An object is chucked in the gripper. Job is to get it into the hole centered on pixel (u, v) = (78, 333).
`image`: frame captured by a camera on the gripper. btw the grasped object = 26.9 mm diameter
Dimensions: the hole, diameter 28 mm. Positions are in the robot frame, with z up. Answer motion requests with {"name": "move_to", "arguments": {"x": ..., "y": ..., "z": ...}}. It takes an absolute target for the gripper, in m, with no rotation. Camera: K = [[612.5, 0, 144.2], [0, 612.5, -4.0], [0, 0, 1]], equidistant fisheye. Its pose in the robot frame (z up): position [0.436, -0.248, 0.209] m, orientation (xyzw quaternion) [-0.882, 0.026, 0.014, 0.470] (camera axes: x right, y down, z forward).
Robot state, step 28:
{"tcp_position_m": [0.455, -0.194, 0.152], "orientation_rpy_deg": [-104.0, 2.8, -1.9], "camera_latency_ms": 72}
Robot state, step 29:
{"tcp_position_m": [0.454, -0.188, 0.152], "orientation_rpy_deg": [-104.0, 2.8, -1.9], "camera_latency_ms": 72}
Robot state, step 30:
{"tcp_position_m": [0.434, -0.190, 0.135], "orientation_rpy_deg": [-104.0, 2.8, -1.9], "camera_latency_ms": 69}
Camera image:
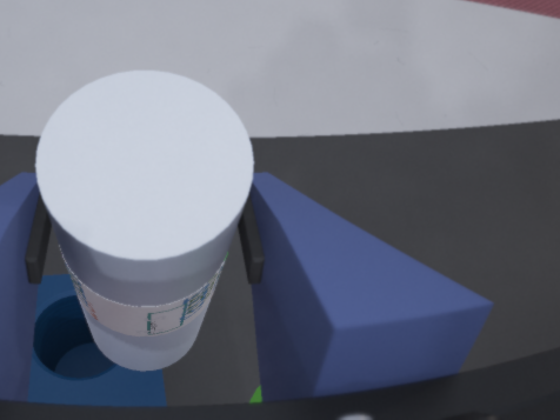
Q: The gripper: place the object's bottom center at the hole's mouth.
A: {"name": "move_to", "arguments": {"x": 0.414, "y": -0.181, "z": 0.109}}

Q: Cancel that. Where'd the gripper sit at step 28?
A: [0.455, -0.194, 0.152]
